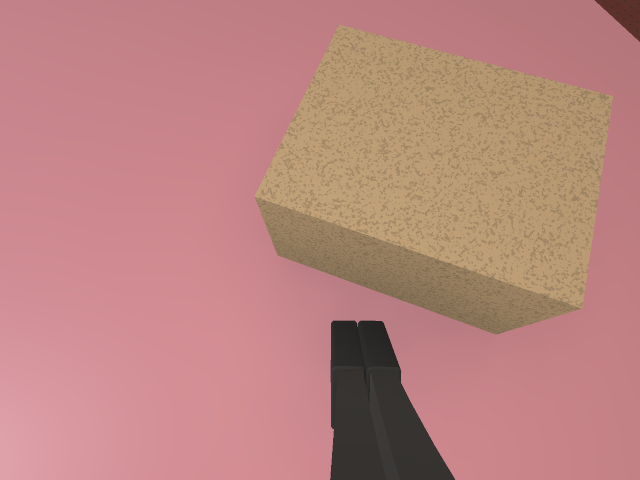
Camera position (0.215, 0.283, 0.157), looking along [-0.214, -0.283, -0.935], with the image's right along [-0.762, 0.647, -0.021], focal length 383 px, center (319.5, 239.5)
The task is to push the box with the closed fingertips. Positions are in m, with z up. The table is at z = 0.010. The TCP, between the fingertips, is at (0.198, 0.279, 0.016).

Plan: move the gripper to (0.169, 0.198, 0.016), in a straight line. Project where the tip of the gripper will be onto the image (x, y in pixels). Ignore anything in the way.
(280, 151)

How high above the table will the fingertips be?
0.006 m

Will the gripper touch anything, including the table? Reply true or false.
true
